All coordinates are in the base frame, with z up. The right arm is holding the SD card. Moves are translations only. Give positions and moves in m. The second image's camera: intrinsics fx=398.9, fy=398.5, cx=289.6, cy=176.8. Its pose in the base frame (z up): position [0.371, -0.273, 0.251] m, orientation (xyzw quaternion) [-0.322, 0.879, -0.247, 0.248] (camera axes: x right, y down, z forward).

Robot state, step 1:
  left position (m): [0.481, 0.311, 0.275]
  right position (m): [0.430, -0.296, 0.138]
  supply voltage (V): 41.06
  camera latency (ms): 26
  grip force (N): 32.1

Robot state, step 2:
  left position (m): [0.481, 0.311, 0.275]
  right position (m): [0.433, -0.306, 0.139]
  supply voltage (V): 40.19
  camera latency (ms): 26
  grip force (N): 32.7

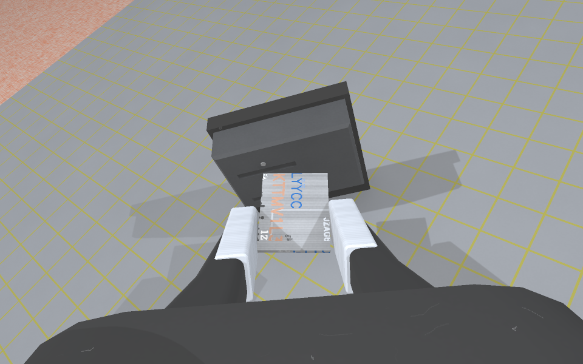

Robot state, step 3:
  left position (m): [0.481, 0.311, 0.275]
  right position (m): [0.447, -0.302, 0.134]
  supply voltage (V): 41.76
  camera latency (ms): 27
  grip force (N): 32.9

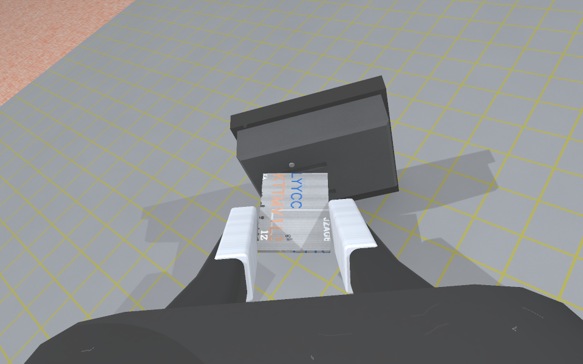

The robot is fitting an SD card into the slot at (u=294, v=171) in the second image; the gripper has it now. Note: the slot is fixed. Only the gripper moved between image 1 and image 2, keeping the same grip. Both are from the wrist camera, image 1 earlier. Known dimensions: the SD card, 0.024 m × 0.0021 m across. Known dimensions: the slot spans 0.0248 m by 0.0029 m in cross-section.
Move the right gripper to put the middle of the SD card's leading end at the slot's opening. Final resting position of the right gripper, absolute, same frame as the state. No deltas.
[0.448, -0.303, 0.134]
